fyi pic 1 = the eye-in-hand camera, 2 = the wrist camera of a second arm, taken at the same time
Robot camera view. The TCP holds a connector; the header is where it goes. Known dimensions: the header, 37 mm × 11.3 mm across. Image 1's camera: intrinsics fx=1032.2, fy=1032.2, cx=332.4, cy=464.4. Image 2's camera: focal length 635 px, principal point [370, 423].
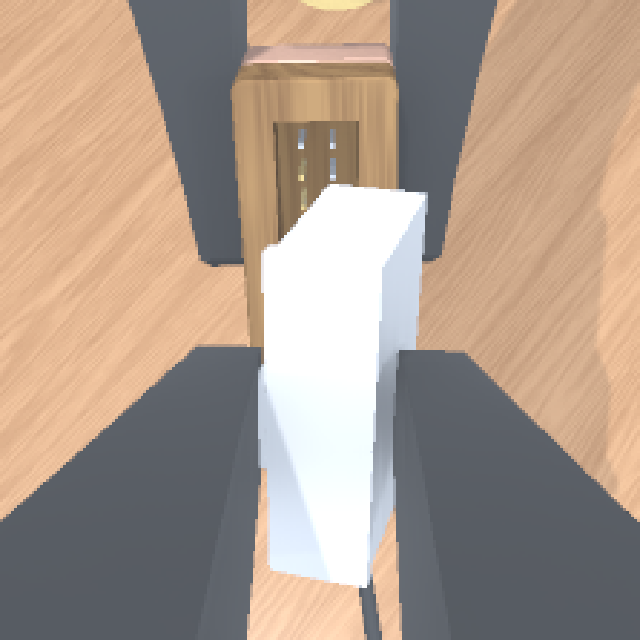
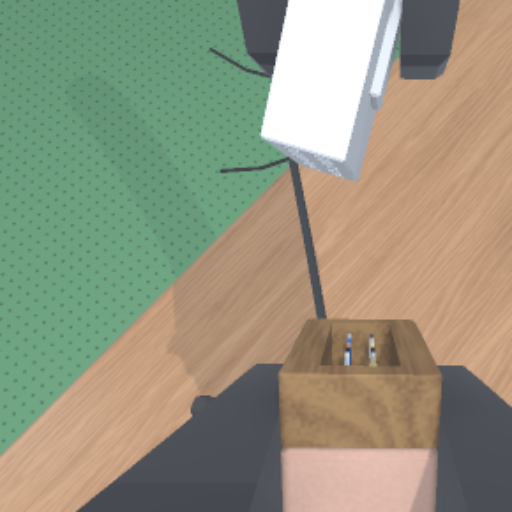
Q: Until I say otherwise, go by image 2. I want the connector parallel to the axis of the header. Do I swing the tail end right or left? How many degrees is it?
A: 15 deg left
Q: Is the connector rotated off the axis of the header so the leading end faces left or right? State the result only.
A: left
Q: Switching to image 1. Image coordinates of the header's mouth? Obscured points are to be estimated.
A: [319, 253]
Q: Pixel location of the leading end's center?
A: [372, 337]
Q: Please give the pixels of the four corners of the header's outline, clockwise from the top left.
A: [272, 122], [358, 120], [360, 369], [285, 370]
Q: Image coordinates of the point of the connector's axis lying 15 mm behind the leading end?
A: [339, 397]
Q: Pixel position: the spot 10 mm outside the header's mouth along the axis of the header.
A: [318, 281]
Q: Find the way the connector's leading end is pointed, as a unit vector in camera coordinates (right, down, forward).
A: [0.26, -0.53, 0.80]
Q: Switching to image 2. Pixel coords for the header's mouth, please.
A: [360, 340]
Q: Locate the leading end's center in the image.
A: [317, 164]
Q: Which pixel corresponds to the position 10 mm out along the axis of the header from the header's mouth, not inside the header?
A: [361, 279]
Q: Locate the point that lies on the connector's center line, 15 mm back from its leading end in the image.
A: [343, 57]
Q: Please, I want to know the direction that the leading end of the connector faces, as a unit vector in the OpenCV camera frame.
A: [-0.27, 0.92, 0.29]
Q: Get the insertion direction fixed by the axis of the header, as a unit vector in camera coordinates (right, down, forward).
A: [-0.01, 0.95, 0.31]
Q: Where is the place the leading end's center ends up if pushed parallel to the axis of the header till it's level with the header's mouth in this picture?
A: [319, 340]
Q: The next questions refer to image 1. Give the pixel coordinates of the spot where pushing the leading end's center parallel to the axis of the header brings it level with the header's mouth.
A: [367, 252]
